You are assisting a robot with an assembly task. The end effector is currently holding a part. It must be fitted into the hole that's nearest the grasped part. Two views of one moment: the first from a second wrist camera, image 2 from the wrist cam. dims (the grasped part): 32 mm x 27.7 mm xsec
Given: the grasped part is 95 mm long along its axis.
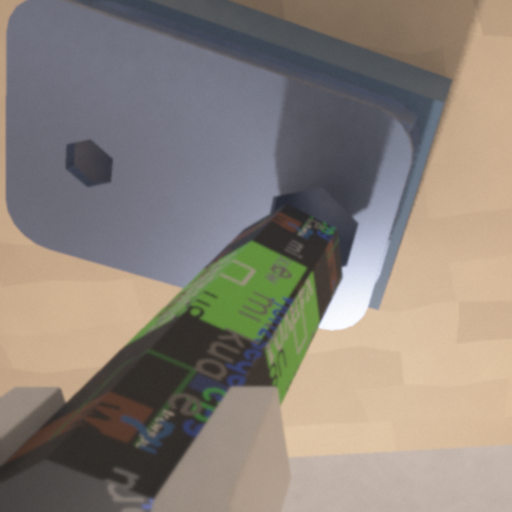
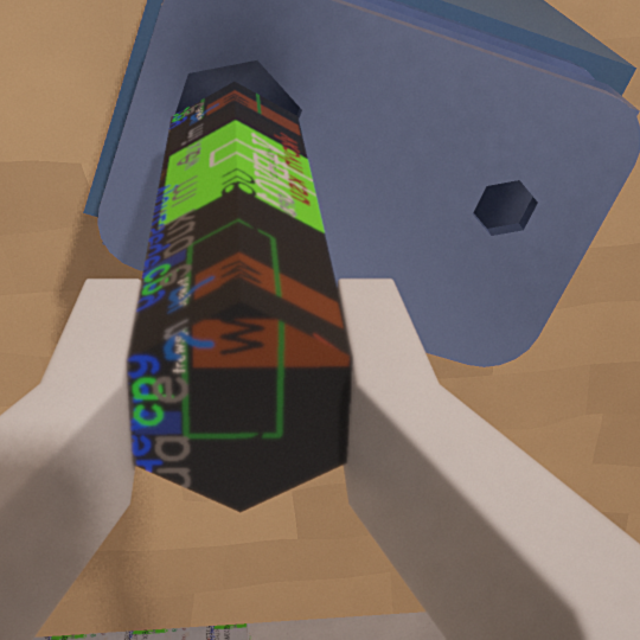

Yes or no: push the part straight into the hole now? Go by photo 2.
No. Roll the part 18.8 degrees clockwise, as seen from its tail end. Then push it straight in.
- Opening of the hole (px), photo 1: [311, 232]
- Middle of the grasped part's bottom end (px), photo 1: [294, 253]
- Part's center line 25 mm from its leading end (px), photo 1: [264, 295]
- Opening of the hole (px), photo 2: [234, 122]
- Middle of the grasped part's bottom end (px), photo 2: [234, 151]
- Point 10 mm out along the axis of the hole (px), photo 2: [234, 138]
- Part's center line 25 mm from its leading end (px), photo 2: [235, 195]
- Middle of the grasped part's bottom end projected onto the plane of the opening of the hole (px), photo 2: [234, 123]
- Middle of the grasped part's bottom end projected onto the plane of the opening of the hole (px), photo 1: [311, 232]

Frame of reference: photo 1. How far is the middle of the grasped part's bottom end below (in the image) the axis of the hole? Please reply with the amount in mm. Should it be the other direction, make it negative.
0.0
